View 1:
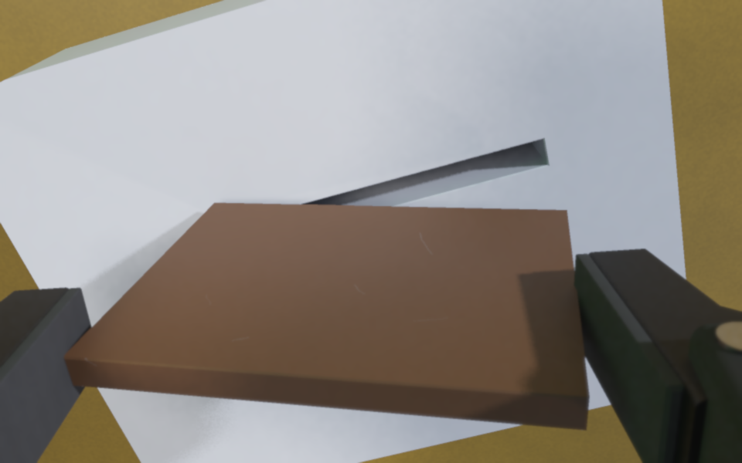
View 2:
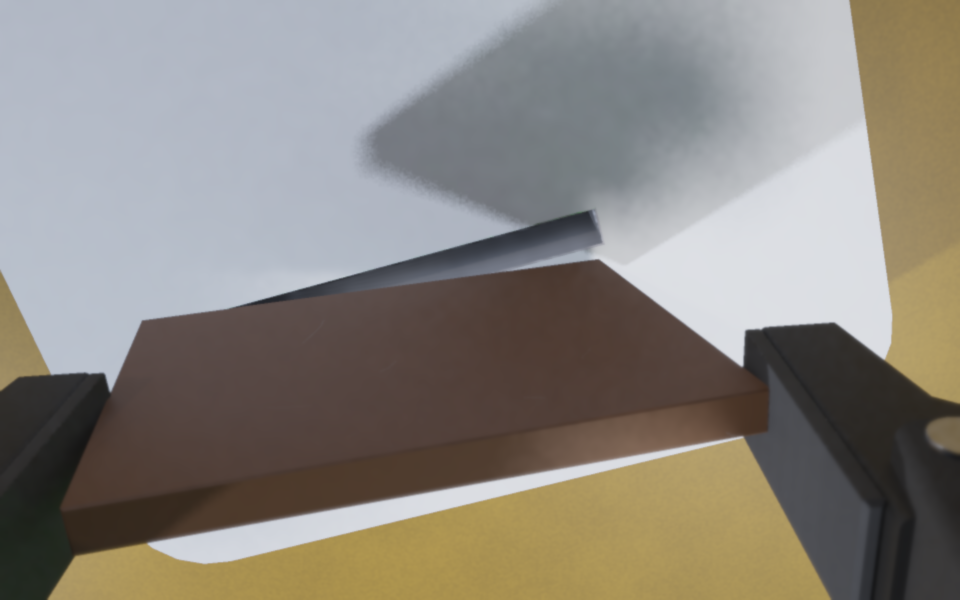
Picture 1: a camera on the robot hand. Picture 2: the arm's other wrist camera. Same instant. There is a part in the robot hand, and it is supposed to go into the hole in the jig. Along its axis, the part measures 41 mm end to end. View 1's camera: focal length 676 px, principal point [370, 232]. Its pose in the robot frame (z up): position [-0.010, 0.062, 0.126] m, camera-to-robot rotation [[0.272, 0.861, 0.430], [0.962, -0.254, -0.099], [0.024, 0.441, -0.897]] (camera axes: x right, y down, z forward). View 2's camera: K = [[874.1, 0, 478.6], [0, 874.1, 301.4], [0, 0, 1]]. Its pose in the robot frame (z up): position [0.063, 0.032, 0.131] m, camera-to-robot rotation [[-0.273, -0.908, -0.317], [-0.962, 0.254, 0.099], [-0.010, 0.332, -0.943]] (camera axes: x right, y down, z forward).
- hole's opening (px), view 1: [380, 196]
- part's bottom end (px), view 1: [381, 217]
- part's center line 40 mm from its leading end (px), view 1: [308, 384]
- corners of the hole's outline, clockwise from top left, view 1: [217, 227], [543, 139], [548, 165], [227, 250]
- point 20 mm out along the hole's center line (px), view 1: [385, 253]
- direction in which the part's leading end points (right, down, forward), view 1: [0.20, -0.45, 0.87]
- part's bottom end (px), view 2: [382, 303]
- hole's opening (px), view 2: [389, 282]
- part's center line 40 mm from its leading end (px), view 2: [441, 461]
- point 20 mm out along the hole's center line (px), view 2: [369, 340]
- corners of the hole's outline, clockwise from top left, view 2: [184, 320], [594, 209], [602, 243], [197, 351]
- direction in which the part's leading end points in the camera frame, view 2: [-0.22, -0.30, 0.93]
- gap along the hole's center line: 8.0 mm
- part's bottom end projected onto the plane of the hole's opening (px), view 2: [390, 282]
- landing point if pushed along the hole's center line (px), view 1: [379, 196]

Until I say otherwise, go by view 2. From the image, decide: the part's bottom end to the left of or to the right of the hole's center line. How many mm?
0.0 mm

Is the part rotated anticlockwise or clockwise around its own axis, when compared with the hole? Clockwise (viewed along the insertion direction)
clockwise

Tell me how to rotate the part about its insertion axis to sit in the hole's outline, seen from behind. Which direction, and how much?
Counterclockwise, 12 degrees

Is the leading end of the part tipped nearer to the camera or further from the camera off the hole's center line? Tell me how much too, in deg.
further, 6 degrees

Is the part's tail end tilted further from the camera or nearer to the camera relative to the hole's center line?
nearer

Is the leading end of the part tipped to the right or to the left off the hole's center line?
left

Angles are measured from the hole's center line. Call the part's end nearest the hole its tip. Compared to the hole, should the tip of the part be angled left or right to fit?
Right.
